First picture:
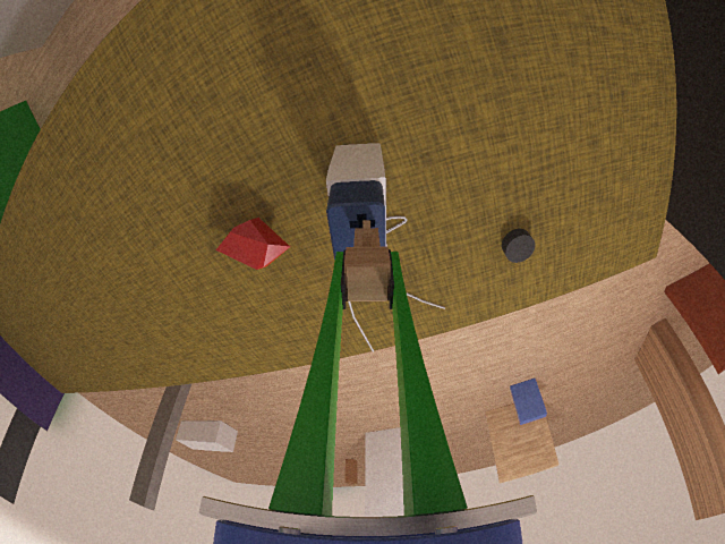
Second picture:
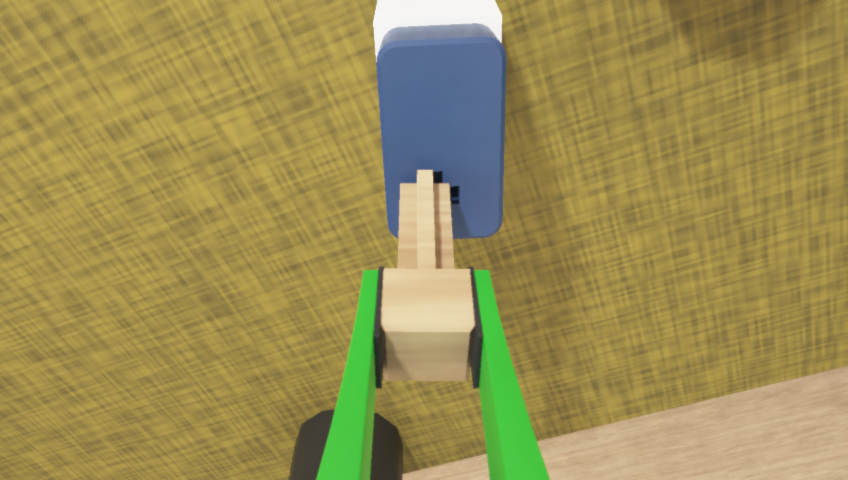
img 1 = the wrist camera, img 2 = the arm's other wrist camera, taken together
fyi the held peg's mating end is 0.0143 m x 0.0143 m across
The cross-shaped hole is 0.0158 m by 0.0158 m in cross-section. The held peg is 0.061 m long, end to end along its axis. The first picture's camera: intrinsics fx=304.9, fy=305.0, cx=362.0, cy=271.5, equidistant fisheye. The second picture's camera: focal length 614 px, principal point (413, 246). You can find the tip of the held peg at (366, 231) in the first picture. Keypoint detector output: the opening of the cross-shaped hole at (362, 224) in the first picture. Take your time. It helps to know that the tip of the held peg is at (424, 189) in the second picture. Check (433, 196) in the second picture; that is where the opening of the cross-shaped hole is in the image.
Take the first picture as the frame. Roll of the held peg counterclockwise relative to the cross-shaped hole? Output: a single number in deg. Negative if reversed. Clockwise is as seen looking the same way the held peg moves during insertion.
-3
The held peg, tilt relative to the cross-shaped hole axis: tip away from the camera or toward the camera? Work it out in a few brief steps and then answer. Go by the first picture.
If it were straight, the held peg would be seen about 39° from end-on
It's seen about 23° from end-on
Its tail end leans 39 - 23 = 16° toward the camera, so its tip points away from the camera
So: away
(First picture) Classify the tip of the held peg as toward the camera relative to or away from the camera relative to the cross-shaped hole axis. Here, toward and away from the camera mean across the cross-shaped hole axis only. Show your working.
The first picture: tip at (366, 231), cross-shaped hole at (362, 224)
The second picture: tip at (424, 189), cross-shaped hole at (433, 196)
Let g be the gap along the axis, d the offset away from the first picture's camera, and s the offset to the right in the first picture
s ≈ 2.7 mm
In the first picture it looks 4.5 mm out along the axis: 0.6 g + 0.8 d - 0.01 s = 4.5
In the second picture it looks -2.1 mm out along the axis: 0.39 g - 0.92 d - 0.08 s = -2.1
Solving: g = 3.1 mm, d = 3.4 mm
So: away
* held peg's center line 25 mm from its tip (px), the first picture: (366, 249)
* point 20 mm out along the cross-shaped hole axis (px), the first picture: (362, 245)
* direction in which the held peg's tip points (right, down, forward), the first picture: [0.01, -0.51, 0.86]
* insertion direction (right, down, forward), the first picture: [0.00, -0.72, 0.69]
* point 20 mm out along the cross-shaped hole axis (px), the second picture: (435, 224)
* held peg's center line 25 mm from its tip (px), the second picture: (425, 247)
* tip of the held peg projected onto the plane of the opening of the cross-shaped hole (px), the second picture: (424, 185)
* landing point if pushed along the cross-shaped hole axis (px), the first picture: (366, 228)
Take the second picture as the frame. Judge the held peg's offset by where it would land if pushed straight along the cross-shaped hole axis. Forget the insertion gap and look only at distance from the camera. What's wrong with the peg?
Too close to the camera.
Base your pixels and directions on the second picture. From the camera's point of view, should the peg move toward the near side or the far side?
Toward the far side.
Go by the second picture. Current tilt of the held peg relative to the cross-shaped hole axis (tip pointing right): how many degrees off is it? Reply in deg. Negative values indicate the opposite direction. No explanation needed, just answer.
1
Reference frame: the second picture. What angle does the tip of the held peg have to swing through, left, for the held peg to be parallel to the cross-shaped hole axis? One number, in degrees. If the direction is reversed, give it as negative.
1
